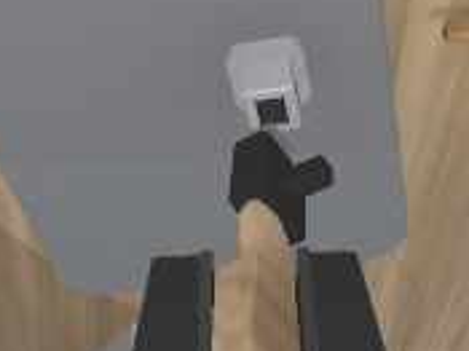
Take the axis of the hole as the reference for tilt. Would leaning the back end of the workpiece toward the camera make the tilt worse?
Yes
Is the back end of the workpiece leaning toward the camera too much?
Yes
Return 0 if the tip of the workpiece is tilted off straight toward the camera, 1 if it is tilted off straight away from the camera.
1
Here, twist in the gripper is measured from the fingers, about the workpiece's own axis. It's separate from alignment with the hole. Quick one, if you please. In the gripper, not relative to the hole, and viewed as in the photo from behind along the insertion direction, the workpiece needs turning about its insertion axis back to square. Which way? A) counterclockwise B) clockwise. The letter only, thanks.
B
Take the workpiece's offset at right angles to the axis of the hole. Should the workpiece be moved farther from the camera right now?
Yes
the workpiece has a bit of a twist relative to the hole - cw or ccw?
ccw
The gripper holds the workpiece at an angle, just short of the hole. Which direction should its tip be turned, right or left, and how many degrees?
Left, 6 degrees
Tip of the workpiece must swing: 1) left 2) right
1
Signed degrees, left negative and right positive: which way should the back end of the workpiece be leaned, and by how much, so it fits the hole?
+6°
